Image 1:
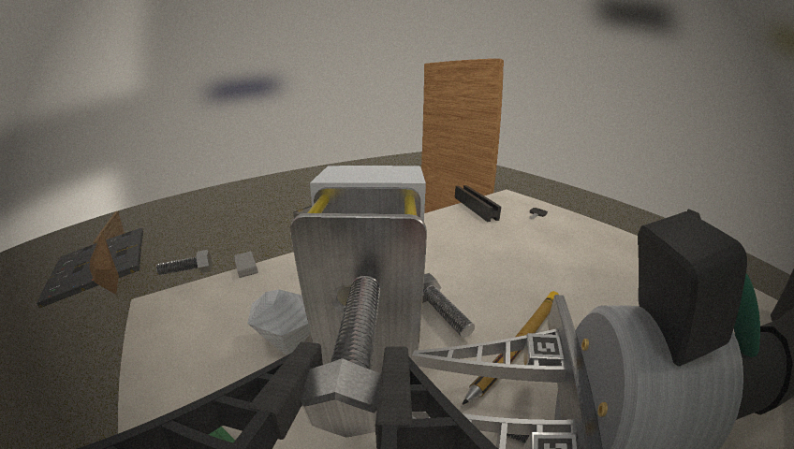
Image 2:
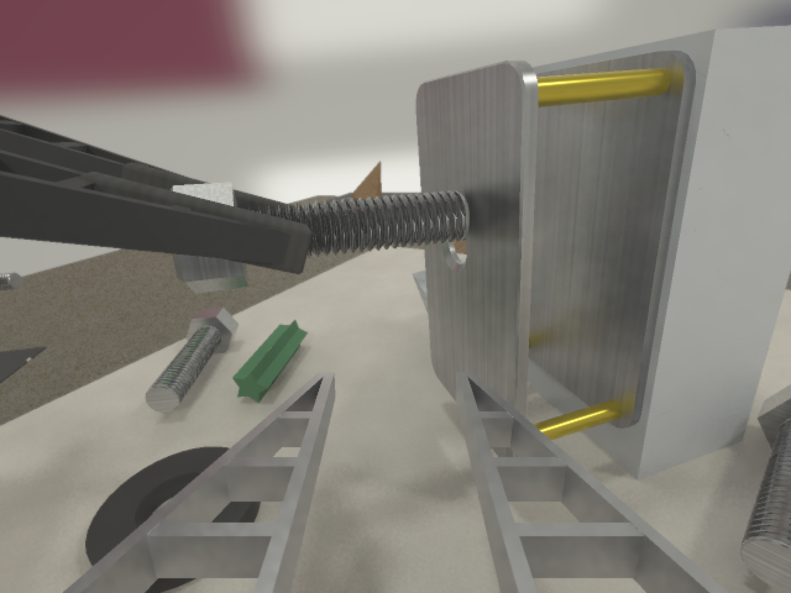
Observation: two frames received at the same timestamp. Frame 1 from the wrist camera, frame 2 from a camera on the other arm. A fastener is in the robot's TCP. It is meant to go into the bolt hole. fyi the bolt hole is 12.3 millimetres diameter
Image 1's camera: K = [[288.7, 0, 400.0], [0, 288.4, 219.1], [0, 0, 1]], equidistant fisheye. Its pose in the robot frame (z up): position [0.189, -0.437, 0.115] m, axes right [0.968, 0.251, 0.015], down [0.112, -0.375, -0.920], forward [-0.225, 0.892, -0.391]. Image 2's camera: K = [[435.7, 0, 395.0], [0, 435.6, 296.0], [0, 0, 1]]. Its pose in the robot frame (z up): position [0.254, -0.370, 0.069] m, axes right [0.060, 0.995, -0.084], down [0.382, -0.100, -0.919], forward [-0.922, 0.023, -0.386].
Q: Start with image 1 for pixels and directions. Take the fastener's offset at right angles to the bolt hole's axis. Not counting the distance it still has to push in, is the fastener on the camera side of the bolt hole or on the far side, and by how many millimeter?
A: On the camera side, 9.7 mm.
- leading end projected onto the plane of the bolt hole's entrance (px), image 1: (366, 285)
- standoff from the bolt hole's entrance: 0.0014 m
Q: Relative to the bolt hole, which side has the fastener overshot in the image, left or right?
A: Right
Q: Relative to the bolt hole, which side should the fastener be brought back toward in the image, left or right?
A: Left
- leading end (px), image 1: (365, 287)
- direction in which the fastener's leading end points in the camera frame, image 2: [0.95, -0.14, 0.27]
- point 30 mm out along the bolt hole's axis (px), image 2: (337, 261)
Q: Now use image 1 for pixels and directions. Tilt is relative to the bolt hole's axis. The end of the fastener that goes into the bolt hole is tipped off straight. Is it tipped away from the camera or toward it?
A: away
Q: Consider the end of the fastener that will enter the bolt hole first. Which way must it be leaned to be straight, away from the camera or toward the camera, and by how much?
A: Toward the camera, 3°
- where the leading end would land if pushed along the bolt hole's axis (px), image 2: (464, 214)
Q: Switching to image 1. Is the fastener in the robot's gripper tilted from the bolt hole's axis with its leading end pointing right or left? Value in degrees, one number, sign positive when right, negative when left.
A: 1
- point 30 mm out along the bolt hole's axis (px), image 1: (337, 354)
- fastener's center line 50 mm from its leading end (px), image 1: (346, 388)
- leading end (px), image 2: (459, 215)
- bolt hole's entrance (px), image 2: (452, 241)
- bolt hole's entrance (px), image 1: (349, 300)
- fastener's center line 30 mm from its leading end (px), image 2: (331, 227)
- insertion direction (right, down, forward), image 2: [0.95, -0.19, 0.25]
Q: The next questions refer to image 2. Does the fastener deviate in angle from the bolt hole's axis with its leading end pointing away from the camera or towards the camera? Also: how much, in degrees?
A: away, 1 degree
